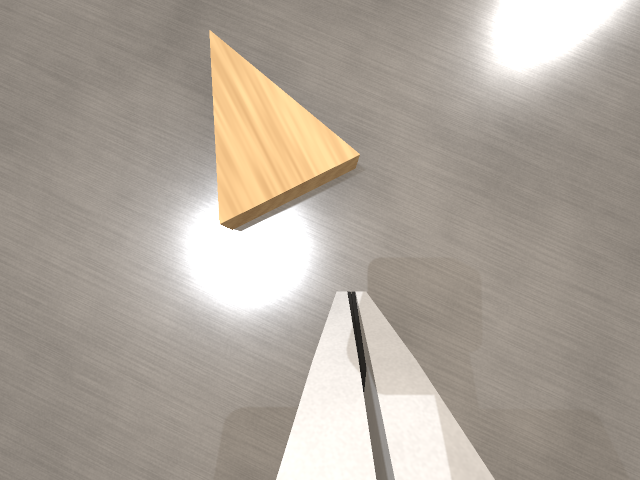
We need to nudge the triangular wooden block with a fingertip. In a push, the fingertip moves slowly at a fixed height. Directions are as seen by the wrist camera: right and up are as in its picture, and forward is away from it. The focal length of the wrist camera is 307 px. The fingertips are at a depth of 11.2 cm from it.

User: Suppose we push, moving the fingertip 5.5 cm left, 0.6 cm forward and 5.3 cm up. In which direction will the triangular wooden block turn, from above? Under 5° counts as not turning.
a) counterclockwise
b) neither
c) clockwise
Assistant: c

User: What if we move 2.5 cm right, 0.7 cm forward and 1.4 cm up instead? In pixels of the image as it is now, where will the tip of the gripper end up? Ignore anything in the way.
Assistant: (411, 266)

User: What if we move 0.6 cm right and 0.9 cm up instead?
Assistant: (365, 281)

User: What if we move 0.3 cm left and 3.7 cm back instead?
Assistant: (353, 340)

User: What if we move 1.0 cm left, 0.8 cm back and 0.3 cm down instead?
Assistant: (324, 320)
